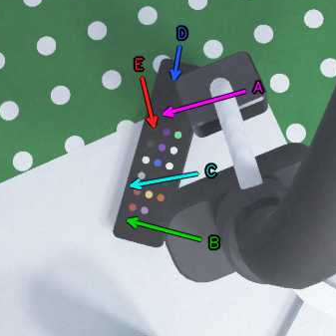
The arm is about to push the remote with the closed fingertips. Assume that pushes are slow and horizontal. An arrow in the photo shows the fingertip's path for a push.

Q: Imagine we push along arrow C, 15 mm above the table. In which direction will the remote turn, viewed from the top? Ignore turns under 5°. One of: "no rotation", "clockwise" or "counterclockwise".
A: clockwise
